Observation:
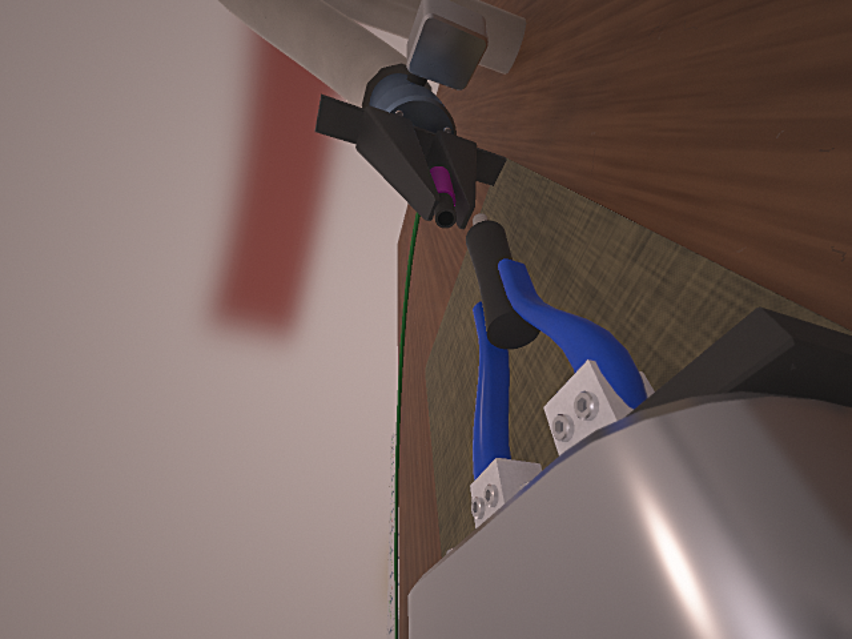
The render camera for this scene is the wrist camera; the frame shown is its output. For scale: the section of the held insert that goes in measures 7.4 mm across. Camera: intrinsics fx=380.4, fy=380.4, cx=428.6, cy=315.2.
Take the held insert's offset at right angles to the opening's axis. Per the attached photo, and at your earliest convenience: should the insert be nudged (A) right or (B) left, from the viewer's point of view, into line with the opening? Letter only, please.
B
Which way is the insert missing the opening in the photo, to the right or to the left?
It's missing it to the right.
